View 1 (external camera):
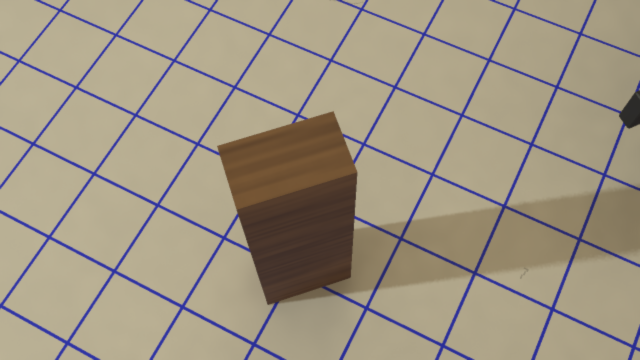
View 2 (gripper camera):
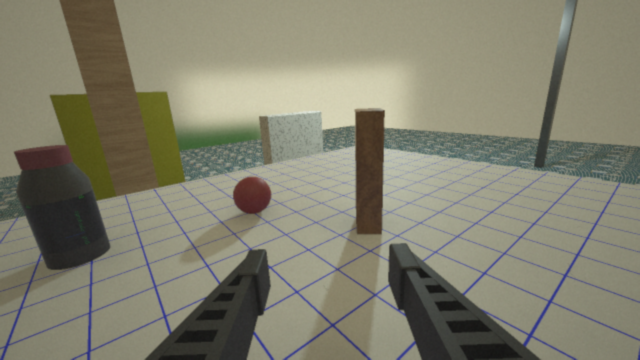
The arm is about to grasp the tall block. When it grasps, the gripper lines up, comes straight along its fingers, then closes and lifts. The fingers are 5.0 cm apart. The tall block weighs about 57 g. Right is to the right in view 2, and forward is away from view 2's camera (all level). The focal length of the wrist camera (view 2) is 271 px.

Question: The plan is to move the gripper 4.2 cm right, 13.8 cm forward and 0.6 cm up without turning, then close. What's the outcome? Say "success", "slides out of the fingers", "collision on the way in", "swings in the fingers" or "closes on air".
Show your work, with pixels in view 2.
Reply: Open fingertips: (342, 166) and (398, 163)
Their height above the table: 6.1 cm
Way in: clear.
The fingers overlap it by 1.6 cm from their tips.
Width at the pads: 2.2 cm
Once gripped, the pads press on it head-on.
Weight: about 57 g
Center of mass: (368, 170)
The pads can hold that.
Answer: success
